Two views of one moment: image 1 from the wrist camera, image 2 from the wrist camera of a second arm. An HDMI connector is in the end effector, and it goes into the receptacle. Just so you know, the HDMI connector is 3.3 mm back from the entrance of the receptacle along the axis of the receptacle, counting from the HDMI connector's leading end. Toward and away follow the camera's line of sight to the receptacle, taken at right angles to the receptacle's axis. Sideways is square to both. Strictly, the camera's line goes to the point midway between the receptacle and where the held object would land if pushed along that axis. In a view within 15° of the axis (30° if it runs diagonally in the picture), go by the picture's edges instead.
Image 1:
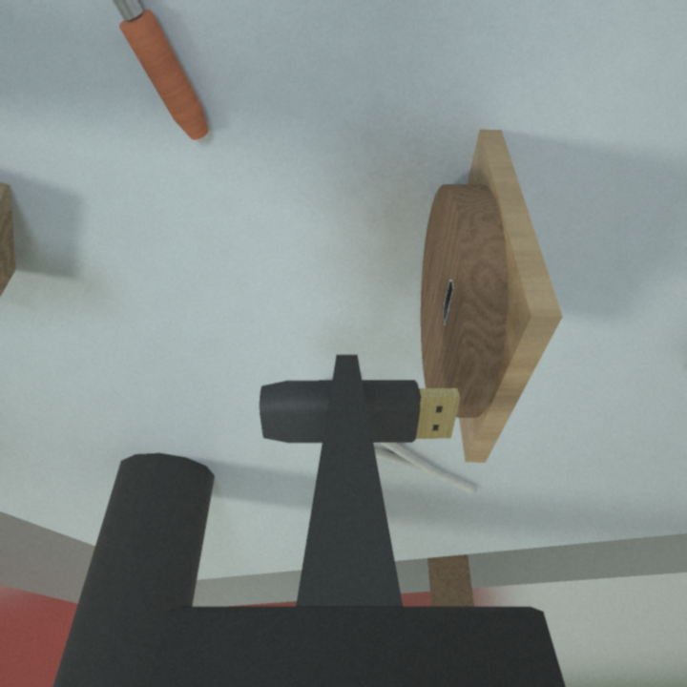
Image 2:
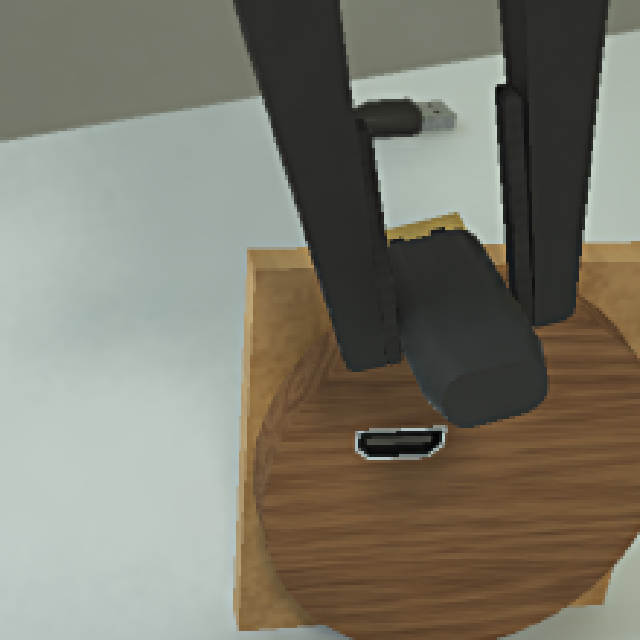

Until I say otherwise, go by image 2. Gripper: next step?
Turn the HDMI connector 13.5 deg clockwise, as seen from its rear end. Shift the HDMI connector 0.015 m to the left and 0.035 m away from the viewer. Then guide it straight in.
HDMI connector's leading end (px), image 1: (454, 411)
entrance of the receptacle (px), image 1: (447, 300)
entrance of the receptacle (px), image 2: (399, 443)
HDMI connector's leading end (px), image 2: (411, 237)
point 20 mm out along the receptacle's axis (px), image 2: (430, 515)
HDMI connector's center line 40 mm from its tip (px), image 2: (486, 376)
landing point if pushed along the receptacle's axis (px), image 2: (406, 226)
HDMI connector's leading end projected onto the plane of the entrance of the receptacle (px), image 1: (468, 411)
